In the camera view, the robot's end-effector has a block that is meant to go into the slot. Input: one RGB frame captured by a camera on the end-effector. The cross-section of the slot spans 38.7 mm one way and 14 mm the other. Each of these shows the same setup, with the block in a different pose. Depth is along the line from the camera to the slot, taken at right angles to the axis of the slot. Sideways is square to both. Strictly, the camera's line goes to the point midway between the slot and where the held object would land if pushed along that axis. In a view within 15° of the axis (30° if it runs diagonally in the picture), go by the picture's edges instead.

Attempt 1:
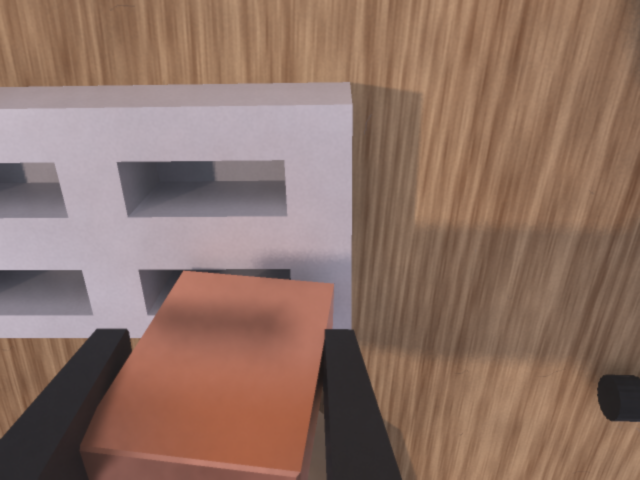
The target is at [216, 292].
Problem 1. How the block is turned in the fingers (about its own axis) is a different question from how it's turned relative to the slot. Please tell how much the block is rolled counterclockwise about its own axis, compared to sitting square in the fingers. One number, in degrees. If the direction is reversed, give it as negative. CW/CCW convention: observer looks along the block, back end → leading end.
0
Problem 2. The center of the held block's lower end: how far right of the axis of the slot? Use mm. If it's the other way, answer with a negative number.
10.6
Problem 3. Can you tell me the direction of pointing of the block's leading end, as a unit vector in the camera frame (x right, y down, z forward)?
[0.12, -0.49, 0.86]

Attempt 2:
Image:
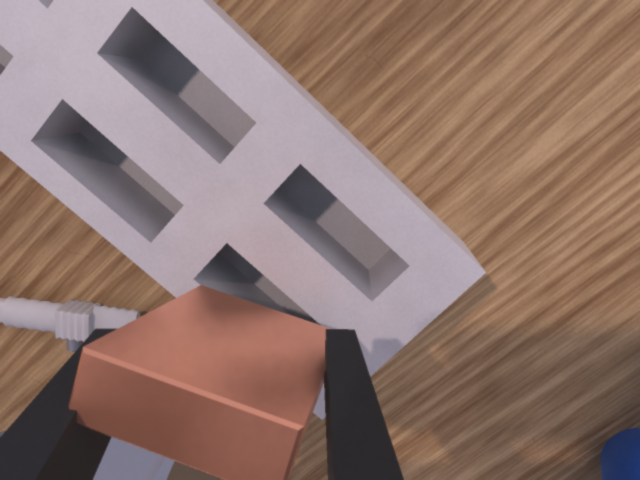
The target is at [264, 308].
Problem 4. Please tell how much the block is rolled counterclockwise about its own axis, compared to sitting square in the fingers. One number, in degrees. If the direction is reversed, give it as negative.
-16
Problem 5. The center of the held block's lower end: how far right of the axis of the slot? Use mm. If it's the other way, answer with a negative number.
1.7
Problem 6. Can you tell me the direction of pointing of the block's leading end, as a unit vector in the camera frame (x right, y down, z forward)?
[0.14, -0.09, 0.99]
